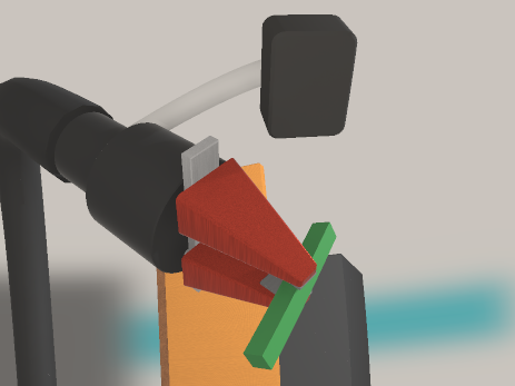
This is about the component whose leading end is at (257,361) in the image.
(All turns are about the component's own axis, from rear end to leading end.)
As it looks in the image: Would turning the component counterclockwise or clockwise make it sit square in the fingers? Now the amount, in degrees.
clockwise, 30.4°
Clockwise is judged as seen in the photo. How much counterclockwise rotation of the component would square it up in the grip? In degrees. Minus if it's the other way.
-30.4
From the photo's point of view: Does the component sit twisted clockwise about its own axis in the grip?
no
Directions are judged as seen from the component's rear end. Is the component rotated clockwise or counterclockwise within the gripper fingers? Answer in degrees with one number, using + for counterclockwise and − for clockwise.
-30.4
